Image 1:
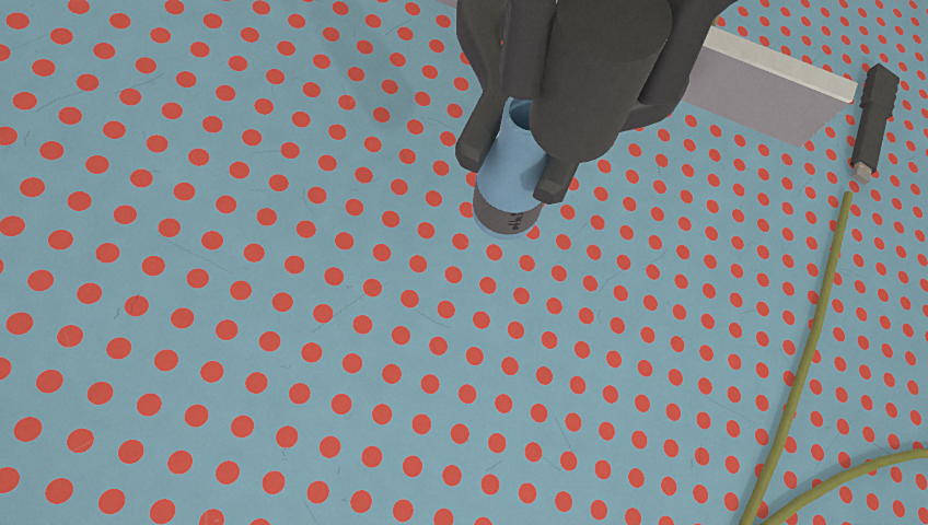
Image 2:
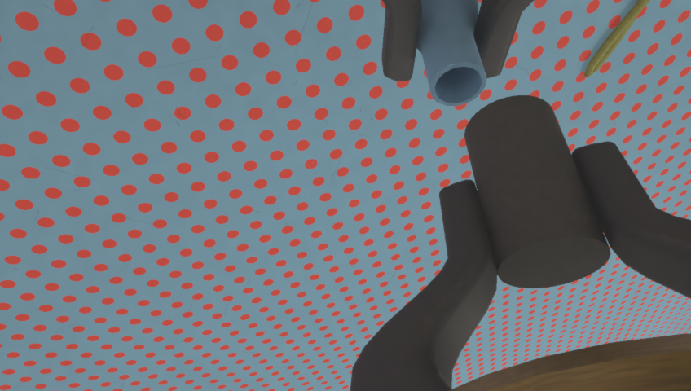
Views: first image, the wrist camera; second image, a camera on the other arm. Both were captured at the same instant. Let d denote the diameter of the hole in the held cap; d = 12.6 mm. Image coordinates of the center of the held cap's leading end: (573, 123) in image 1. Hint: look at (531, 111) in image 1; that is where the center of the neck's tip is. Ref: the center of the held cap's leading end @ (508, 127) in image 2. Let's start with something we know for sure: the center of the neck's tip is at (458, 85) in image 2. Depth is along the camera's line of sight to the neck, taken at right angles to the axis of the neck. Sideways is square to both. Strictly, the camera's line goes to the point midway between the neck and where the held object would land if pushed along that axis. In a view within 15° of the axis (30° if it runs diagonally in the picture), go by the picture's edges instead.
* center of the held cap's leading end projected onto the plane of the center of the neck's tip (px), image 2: (499, 100)
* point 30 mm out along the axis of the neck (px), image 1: (557, 9)
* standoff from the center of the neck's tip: 7.9 mm
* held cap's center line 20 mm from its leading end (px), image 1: (597, 58)
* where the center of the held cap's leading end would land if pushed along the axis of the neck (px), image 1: (565, 144)
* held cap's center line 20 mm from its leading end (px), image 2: (534, 210)
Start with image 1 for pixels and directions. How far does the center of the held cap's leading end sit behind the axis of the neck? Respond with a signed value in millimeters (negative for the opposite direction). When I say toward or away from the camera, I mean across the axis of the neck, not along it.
-5.2
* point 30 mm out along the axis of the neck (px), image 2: (490, 206)
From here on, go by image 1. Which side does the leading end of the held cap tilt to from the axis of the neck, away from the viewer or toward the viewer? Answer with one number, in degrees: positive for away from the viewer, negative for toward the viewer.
1
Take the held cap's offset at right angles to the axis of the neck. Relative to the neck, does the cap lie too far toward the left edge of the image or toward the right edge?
It lies too far toward the right edge.
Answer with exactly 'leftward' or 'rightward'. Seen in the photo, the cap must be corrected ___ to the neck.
leftward
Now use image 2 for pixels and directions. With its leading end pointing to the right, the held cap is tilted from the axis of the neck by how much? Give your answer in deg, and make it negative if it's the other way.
1
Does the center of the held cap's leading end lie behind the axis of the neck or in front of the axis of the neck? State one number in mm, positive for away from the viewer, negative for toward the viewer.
7.7
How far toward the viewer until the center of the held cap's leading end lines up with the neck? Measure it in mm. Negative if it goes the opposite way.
7.7
